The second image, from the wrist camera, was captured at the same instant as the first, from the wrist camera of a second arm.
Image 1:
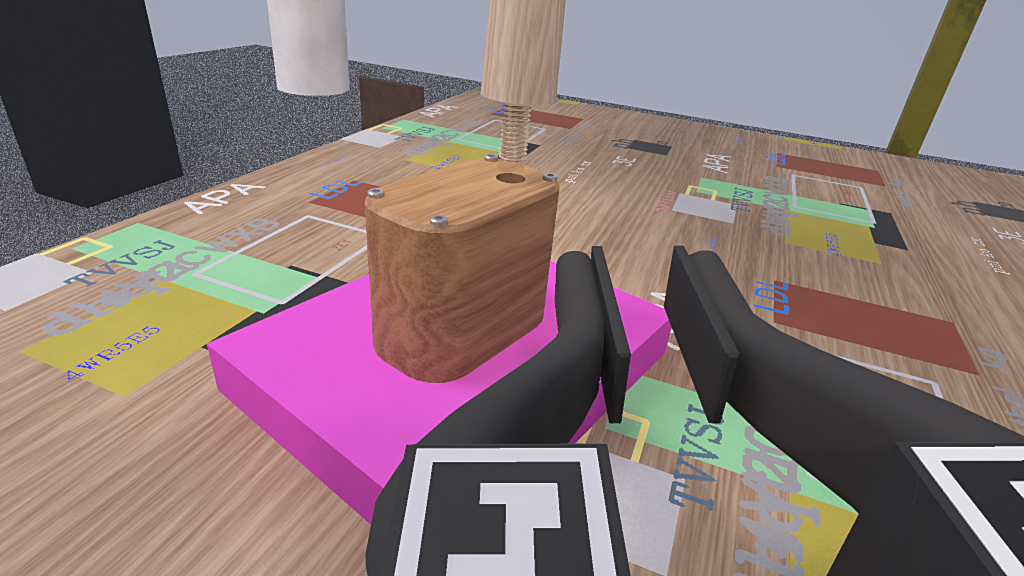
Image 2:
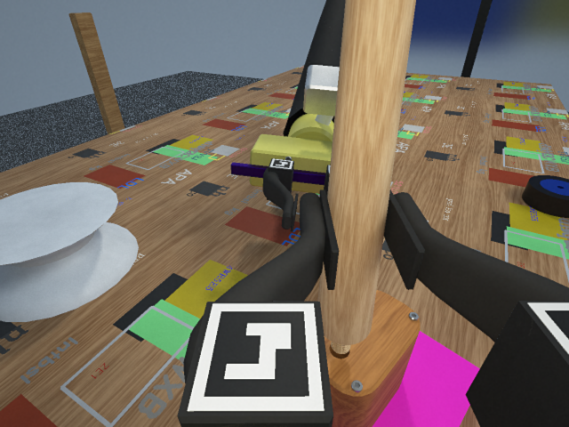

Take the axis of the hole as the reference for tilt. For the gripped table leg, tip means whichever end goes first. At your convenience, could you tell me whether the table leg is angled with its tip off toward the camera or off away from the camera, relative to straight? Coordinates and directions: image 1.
Toward
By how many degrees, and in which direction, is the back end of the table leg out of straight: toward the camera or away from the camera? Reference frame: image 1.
2°, away from the camera
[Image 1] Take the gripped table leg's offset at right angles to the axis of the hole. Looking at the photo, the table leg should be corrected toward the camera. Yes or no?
Yes
